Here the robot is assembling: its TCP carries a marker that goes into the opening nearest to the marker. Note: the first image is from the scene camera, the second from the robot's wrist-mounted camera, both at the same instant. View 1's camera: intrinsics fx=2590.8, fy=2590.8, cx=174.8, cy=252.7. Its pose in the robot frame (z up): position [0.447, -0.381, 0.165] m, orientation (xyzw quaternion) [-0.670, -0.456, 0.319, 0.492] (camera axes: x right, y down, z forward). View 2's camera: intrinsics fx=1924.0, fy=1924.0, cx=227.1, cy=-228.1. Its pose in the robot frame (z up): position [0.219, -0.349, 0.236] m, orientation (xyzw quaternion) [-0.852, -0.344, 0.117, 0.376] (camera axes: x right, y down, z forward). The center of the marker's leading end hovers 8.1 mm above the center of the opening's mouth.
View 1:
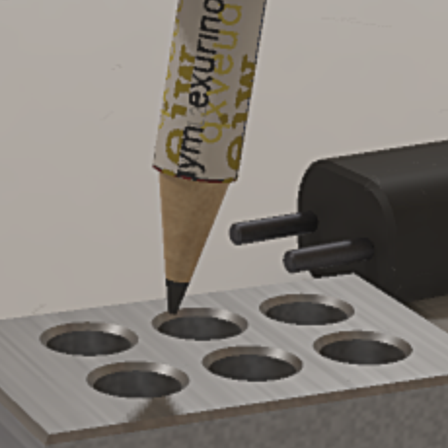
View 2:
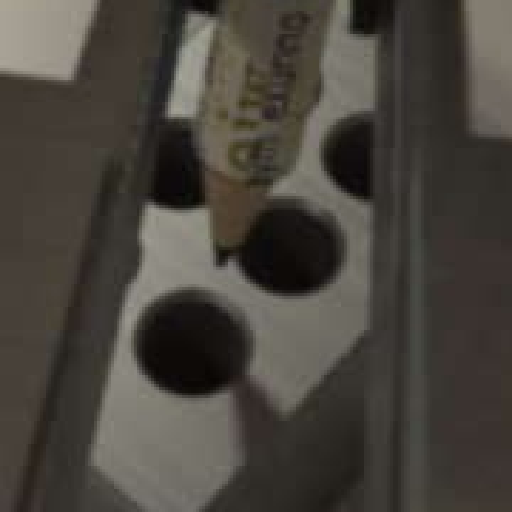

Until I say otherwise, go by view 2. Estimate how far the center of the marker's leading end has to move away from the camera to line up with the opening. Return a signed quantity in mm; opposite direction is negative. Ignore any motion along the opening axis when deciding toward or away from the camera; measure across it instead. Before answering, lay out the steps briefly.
View 2: bottom at (220, 264), opening at (193, 342)
View 1: bottom at (172, 313), opening at (137, 379)
Let g be the gap along the axis, d the offset away from view 2's camera, and s the offset to the right in view 2
s ≈ 2.2 mm
In view 2 it looks 8.4 mm out along the axis: 0.5 g + 0.87 d - 0.01 s = 8.4
In view 1 it looks 8.8 mm out along the axis: 0.93 g + 0.31 d - 0.18 s = 8.8
Solving: g = 8.2 mm, d = 4.9 mm
Final answer: -4.9
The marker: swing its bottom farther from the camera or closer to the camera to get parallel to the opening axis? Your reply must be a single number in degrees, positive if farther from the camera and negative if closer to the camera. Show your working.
If it were straight, the marker would be seen about 32° from end-on
It's seen about 41° from end-on
Its top leans 41 - 32 = 9° farther from the camera, so its bottom points closer to the camera
Final answer: 9
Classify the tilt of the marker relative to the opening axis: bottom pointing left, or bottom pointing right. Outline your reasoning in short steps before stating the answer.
Bottom at (220, 264)
30 mm back along its center line: (261, 70)
If it were straight, that would be at (237, 100)
The difference has a component of 21.7 px right
At about 9.96 px/mm, that's 21.7 / 9.96 = 2.2 mm
Its top leans asin(2.2 / 30) = 4° that way, so its bottom points left
Final answer: Left
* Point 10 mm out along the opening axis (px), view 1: (139, 308)
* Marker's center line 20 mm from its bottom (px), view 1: (195, 167)
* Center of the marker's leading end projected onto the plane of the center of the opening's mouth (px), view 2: (216, 303)
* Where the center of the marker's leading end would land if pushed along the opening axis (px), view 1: (171, 371)
